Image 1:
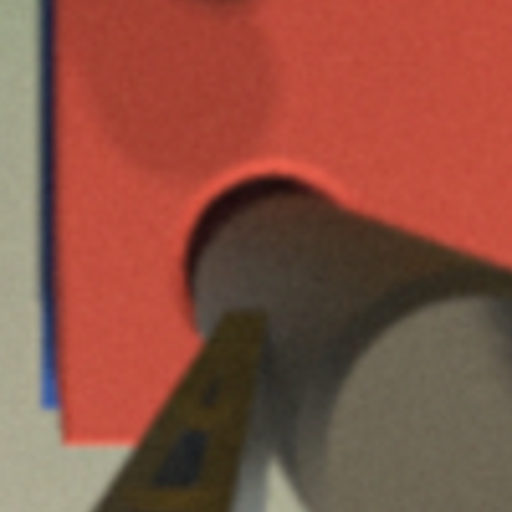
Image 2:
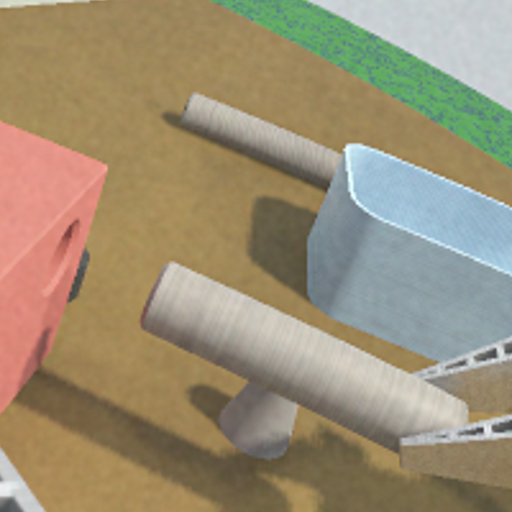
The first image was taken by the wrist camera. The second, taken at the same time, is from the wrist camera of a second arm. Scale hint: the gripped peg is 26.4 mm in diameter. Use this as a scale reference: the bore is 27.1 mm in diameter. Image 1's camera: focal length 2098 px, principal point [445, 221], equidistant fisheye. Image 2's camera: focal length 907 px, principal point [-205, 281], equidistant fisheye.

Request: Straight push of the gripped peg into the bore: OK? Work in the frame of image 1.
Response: Not yet. Move the gripped peg 1.8 mm to the right and 1.3 mm toward the top of the picture. Then guide it straight in.
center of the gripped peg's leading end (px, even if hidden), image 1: [293, 296]
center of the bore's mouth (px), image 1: [275, 265]
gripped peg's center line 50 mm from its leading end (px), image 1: [345, 339]
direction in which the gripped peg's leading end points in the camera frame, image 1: [-0.18, -0.06, 0.98]
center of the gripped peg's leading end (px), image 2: [152, 293]
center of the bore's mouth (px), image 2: [61, 258]
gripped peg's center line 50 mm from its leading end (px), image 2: [278, 352]
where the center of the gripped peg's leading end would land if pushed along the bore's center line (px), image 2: [64, 253]
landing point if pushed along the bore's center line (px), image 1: [263, 274]
